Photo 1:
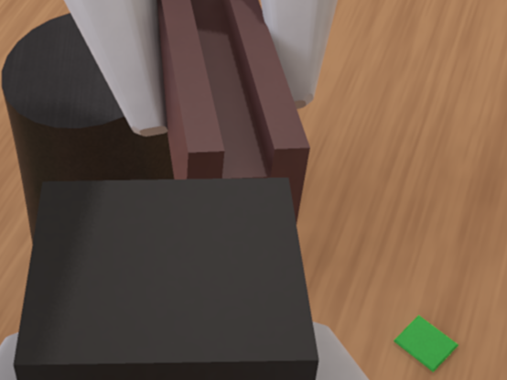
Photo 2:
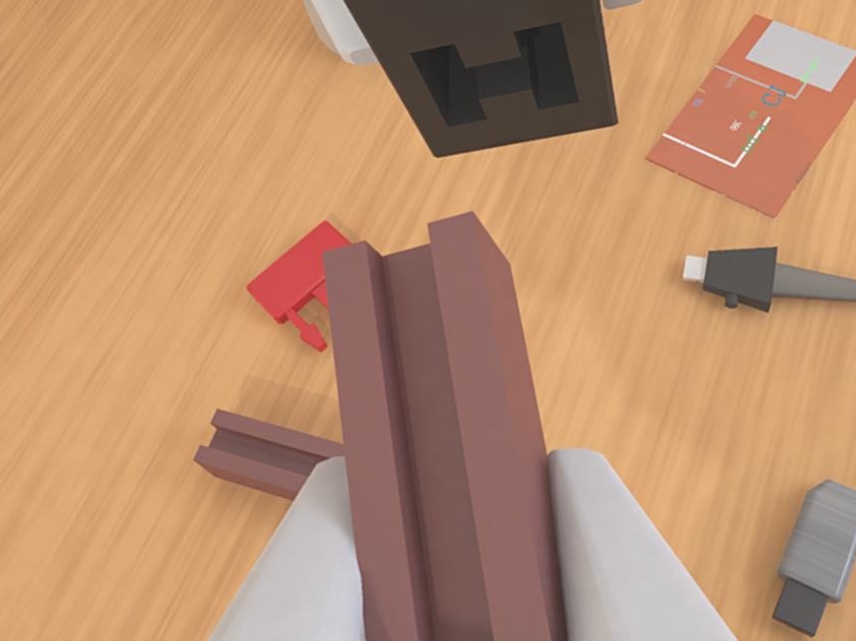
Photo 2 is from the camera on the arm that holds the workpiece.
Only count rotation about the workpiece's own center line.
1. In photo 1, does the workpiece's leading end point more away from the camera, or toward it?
toward
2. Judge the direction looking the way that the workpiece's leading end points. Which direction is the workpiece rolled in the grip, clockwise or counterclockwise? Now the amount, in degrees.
counterclockwise, 16.0°
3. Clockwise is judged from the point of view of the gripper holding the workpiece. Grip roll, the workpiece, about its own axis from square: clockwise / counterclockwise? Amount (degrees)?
counterclockwise, 16.0°
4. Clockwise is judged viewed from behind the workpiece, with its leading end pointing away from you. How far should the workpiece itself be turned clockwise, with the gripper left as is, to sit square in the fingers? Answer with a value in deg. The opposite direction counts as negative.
+16.0
